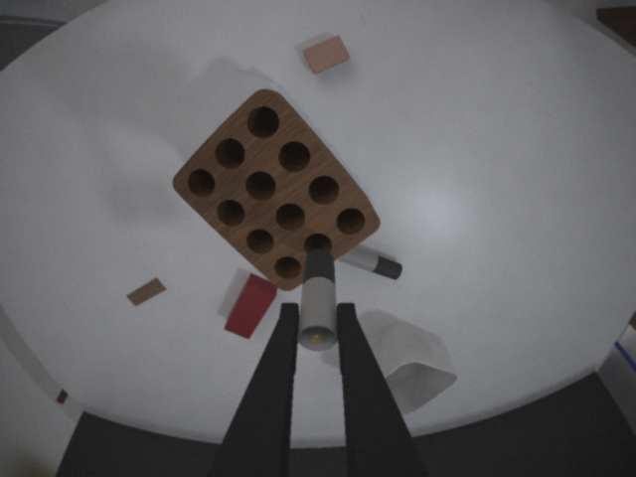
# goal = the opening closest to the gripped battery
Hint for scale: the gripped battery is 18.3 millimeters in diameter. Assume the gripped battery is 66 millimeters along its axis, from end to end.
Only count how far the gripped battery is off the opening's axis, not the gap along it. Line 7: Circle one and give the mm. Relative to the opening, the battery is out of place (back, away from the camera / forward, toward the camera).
Back, away from the camera, 2.3 mm
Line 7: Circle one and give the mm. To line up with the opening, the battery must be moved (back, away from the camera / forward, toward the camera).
Forward, toward the camera, 2.3 mm
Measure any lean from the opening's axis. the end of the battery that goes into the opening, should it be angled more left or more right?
left
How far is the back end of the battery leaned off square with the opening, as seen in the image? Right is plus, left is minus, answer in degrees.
-3°
